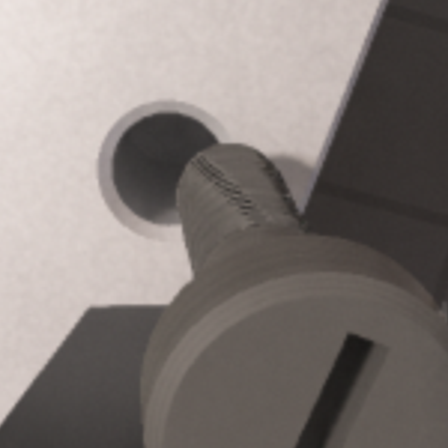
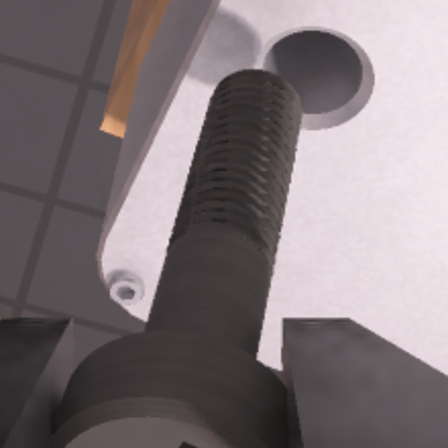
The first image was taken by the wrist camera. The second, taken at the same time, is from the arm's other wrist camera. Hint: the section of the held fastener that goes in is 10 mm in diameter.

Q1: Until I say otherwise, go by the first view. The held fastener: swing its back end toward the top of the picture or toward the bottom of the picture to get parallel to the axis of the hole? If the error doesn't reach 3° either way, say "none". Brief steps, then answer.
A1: Tip at (230, 194)
50 mm back along its center line: (307, 409)
If it were straight, that would be at (250, 376)
The difference has a component of 34.9 px toward the bottom of the picture
At about 16.42 px/mm, that's 34.9 / 16.42 = 2.1 mm
Its back end leans asin(2.1 / 50) = 2° that way, so its tip points toward the top of the picture
So: none
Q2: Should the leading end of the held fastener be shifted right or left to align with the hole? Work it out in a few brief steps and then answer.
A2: Tip at (230, 194), hole at (169, 172)
Gap along the axis ≈ 6.9 mm
Pushed straight in, it lands at (228, 179)
Its miss has a component of 59.5 px right
Scale that way ≈ 10.5 px/mm
Offset = 59.5 / 10.5 = 5.7 mm
So: Left
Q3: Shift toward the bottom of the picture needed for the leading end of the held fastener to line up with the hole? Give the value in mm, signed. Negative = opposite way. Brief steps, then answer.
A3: Tip at (230, 194), hole at (169, 172)
Gap along the axis ≈ 6.9 mm
Pushed straight in, it lands at (228, 179)
Its miss has a component of 8.1 px toward the bottom of the picture
Scale that way ≈ 10.42 px/mm
Offset = 8.1 / 10.42 = 0.8 mm
So: -0.8
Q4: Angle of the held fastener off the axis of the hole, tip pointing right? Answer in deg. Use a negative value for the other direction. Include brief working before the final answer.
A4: Tip at (230, 194)
50 mm back along its center line: (307, 409)
If it were straight, that would be at (250, 376)
The difference has a component of 56.8 px right
At about 17.46 px/mm, that's 56.8 / 17.46 = 3.3 mm
Its back end leans asin(3.3 / 50) = 4° that way, so its tip points left
So: -4
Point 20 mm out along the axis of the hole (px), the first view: (164, 219)
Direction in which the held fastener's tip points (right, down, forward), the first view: [-0.13, -0.38, 0.91]
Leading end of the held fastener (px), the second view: (256, 106)
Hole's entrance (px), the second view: (312, 79)
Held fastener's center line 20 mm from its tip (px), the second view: (229, 220)
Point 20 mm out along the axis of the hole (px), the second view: (305, 193)
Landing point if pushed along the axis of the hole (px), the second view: (260, 70)
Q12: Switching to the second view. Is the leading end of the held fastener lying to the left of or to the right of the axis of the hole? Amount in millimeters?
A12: 5.7 mm left
